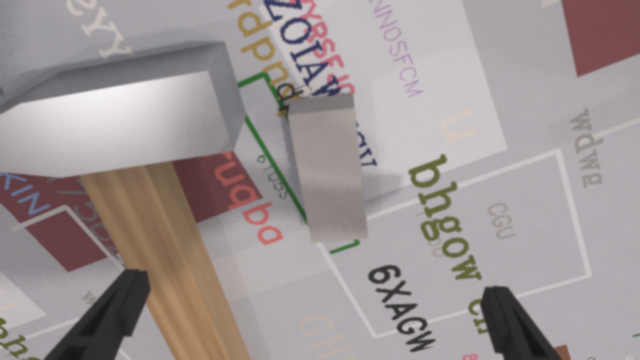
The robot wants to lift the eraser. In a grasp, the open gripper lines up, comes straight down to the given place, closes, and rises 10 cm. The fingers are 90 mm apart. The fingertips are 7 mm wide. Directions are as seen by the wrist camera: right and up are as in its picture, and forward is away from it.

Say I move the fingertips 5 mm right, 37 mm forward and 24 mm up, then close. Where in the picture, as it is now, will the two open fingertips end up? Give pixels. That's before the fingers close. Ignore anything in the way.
[200, 189] and [462, 201]

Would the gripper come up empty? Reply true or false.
true
